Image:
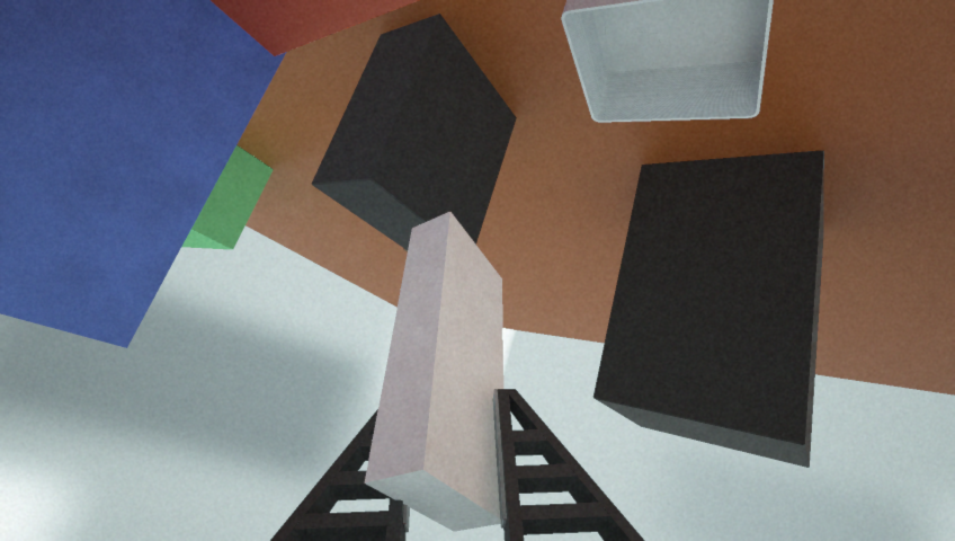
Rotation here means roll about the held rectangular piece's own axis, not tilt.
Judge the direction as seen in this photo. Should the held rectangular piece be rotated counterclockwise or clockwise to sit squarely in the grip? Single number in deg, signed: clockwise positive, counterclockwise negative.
31.5
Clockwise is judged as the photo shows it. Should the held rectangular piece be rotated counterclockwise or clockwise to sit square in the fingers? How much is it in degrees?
Clockwise, 31.5 deg
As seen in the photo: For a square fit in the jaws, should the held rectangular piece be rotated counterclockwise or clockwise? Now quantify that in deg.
Clockwise, 31.5 deg
